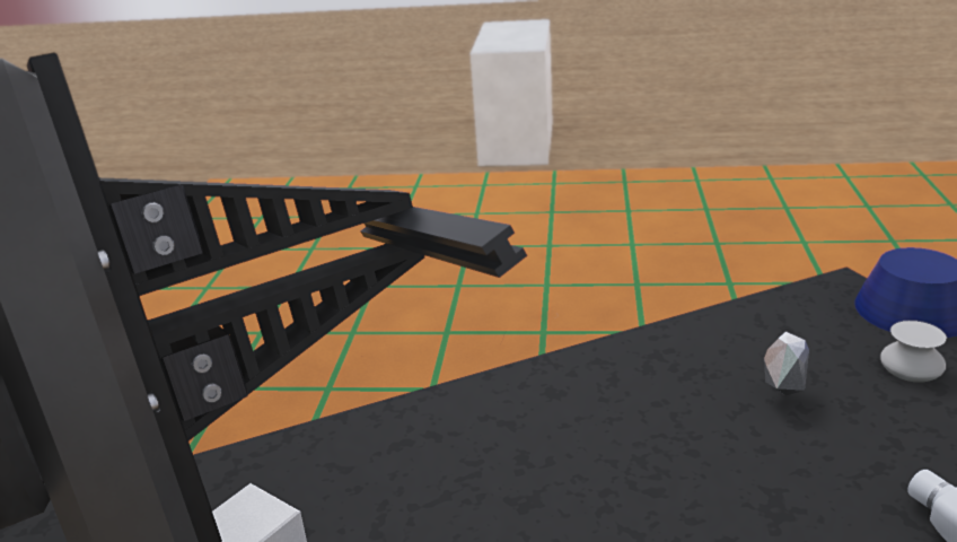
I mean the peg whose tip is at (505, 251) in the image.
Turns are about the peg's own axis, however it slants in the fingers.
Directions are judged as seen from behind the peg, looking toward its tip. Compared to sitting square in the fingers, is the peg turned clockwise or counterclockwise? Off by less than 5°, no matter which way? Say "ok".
clockwise
